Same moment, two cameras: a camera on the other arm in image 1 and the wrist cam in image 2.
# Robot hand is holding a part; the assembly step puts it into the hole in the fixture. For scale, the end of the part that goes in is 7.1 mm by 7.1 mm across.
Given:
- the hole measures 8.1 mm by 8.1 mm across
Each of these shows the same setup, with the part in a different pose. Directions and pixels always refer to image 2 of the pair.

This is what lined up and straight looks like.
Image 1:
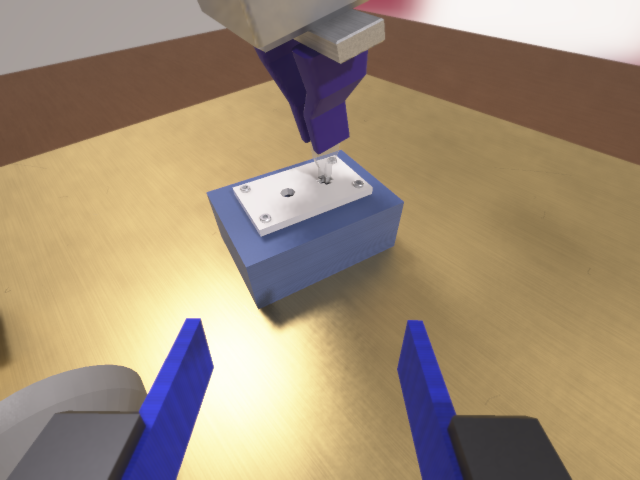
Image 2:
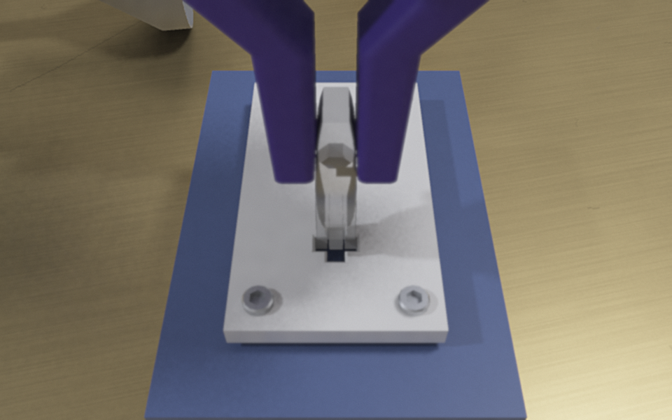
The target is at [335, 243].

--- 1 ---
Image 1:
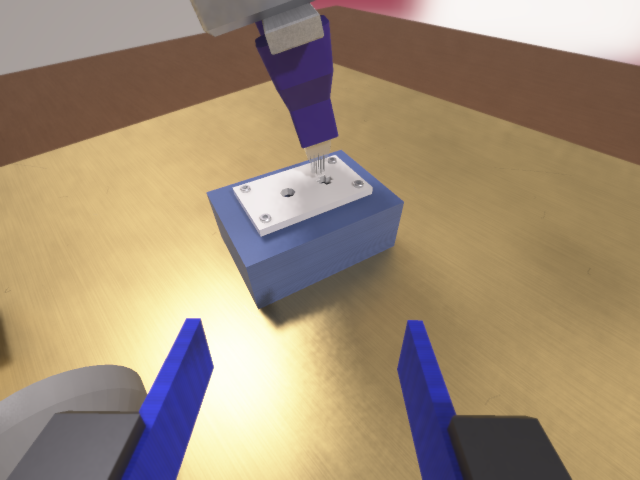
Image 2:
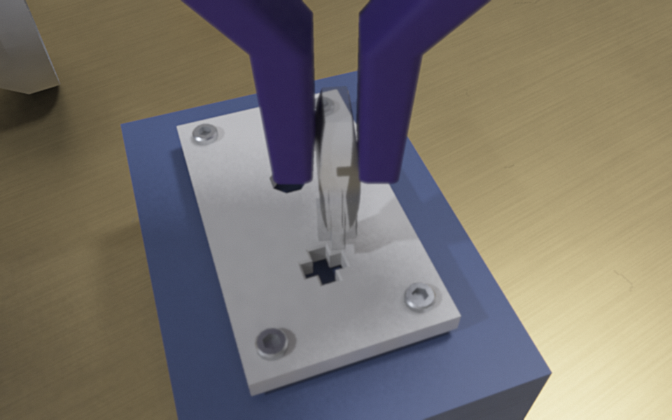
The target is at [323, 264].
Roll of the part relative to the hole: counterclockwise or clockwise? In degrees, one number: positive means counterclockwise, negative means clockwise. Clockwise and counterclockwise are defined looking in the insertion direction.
-14.6
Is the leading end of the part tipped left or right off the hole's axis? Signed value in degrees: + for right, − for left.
0.0
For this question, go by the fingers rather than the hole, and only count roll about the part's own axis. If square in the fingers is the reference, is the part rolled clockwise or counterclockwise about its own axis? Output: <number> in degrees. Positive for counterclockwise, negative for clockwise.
4.8
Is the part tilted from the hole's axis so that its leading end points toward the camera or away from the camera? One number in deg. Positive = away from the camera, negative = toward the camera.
0.0

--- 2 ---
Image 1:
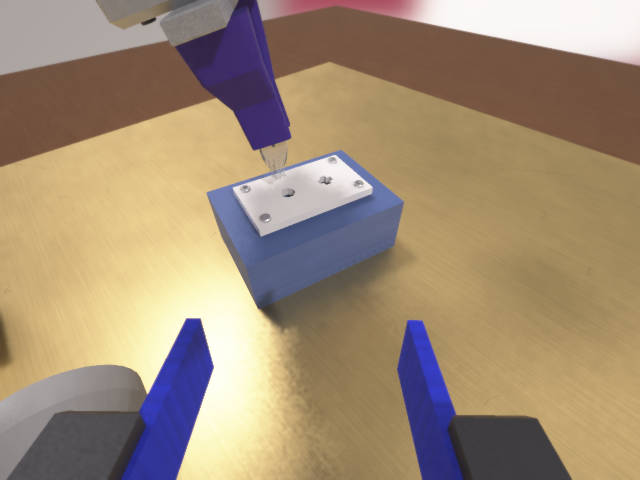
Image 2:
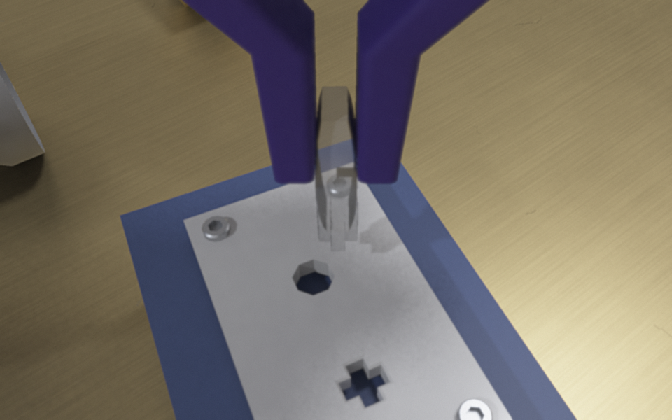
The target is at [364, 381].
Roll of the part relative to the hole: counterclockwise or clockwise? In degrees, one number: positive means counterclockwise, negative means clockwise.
-23.4
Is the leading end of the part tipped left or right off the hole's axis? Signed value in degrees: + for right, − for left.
-0.5
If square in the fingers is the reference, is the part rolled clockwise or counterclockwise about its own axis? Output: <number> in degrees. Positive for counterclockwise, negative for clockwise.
0.0
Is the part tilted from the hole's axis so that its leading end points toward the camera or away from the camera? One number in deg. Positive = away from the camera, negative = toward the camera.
-2.2

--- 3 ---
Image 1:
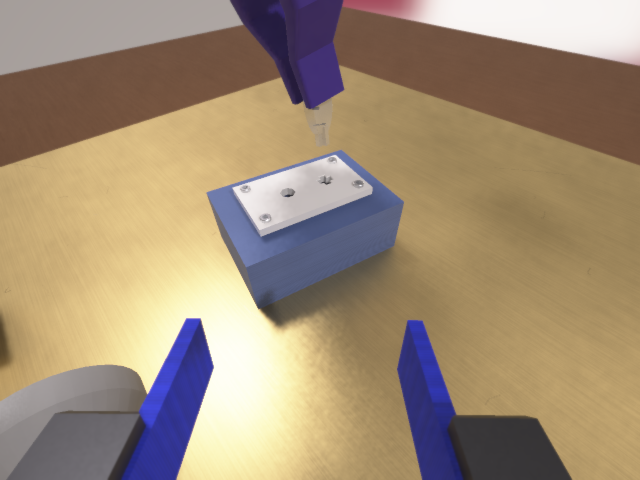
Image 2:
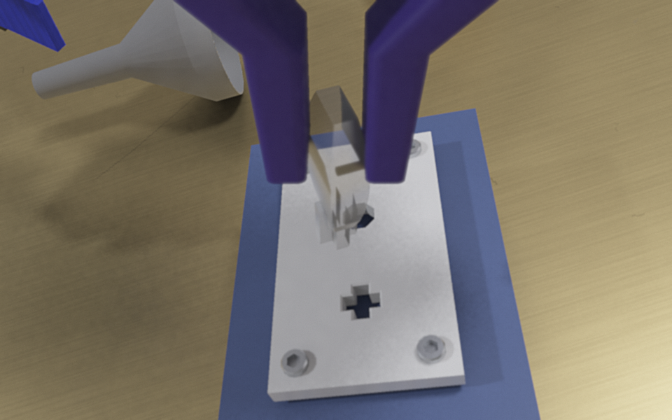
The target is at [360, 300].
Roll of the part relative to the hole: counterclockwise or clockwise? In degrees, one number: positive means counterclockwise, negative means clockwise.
20.1
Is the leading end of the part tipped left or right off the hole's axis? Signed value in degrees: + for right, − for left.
-12.3
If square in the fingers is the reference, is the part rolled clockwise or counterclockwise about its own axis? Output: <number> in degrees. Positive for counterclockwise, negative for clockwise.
20.1
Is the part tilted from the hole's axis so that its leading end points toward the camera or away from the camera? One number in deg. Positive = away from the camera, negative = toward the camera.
3.7

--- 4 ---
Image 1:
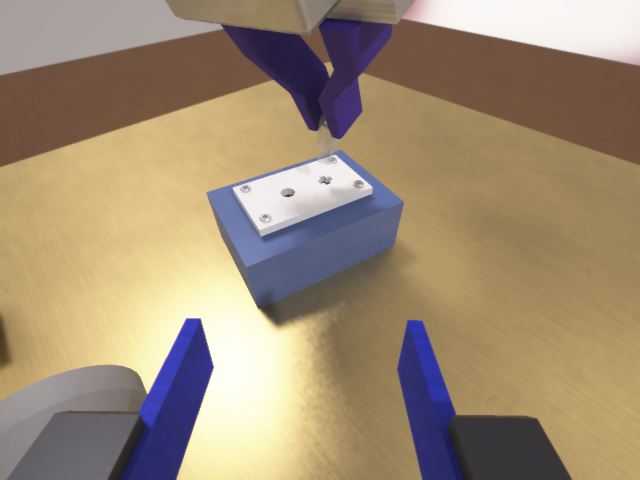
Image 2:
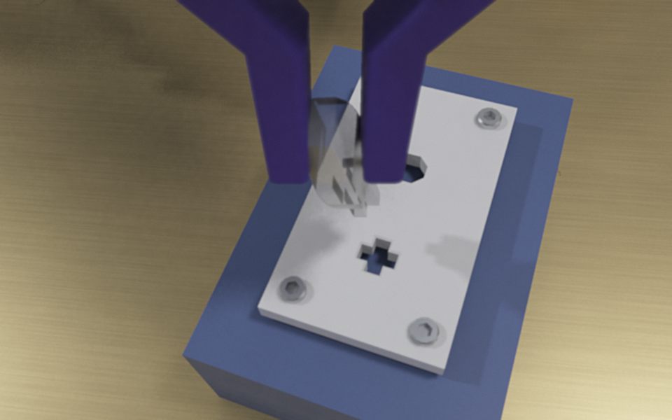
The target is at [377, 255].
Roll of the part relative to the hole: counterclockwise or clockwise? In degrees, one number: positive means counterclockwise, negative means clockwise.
14.2
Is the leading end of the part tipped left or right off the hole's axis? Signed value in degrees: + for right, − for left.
9.3
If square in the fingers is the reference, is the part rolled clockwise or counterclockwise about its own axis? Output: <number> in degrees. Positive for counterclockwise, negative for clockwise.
-4.5
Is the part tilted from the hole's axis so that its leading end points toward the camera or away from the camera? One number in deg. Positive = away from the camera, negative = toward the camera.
9.8
